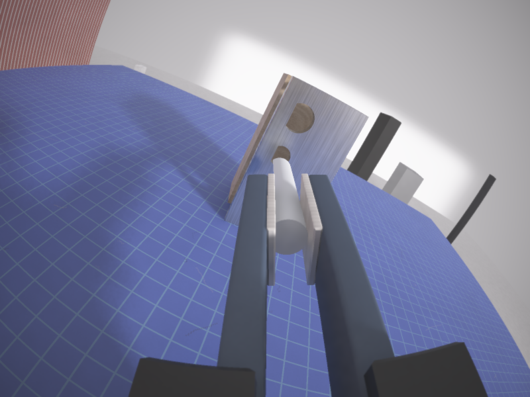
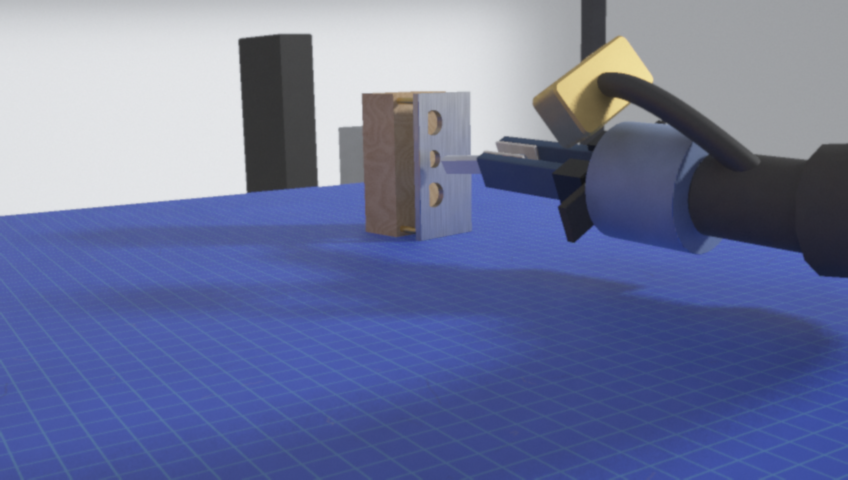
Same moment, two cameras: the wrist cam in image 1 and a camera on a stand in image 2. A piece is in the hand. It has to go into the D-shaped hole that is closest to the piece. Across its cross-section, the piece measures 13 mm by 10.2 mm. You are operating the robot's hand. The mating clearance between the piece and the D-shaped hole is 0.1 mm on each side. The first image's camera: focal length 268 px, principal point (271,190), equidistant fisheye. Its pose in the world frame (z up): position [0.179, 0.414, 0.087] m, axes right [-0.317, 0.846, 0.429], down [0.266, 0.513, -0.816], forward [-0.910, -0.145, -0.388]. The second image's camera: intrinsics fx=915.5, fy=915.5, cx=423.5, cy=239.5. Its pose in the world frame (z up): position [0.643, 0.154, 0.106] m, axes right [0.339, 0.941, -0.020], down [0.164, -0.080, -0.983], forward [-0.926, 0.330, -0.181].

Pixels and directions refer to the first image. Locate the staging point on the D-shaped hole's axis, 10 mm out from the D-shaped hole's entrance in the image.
(281,161)
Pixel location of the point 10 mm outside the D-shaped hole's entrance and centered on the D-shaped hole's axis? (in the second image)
(443,159)
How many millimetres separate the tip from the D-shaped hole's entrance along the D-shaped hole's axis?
13.2 mm
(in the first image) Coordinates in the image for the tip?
(279,168)
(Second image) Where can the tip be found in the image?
(447,164)
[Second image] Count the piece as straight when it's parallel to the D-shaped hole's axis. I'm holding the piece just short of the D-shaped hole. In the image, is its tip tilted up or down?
Down
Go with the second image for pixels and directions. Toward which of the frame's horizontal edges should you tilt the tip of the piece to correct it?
Toward the top edge
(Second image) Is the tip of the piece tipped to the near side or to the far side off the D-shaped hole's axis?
Far side
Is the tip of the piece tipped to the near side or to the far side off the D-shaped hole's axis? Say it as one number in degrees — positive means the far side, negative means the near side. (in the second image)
5.1
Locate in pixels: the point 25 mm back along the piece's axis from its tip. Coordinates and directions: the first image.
(281,183)
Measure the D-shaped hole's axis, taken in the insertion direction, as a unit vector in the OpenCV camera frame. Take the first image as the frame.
[-0.05, -0.45, 0.89]
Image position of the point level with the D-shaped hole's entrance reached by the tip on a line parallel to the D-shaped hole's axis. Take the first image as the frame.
(277,160)
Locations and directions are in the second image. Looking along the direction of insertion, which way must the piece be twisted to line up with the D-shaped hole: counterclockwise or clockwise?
clockwise
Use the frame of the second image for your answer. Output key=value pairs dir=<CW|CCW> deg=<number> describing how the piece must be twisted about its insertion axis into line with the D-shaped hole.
dir=CW deg=25.4
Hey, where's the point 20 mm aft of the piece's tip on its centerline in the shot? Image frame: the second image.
(465,164)
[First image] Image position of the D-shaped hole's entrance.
(279,155)
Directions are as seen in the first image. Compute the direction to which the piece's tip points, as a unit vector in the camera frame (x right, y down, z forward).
[-0.01, -0.36, 0.93]
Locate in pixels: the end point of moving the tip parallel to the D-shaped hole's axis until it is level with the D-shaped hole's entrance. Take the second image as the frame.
(434,163)
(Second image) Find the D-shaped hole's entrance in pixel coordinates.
(434,159)
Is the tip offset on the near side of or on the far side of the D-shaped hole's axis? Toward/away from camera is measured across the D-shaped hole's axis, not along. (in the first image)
Far side
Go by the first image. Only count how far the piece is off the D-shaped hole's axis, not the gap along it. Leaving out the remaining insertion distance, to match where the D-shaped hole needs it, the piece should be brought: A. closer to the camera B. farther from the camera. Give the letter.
A
